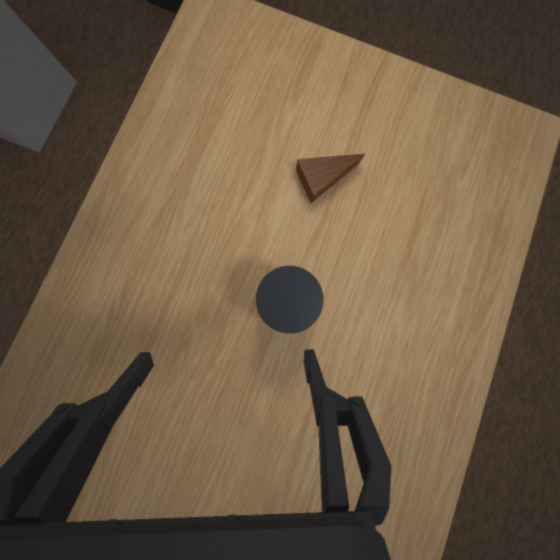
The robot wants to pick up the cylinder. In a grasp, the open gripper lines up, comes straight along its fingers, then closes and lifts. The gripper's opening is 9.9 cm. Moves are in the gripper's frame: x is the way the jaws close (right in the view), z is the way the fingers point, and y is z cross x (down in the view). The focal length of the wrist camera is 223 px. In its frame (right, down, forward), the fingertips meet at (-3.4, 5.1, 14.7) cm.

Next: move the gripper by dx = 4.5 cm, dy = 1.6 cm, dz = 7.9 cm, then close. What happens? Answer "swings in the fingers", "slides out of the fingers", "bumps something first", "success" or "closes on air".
success

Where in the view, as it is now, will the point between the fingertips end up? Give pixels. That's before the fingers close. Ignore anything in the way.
(288, 311)

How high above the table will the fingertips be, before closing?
6.6 cm
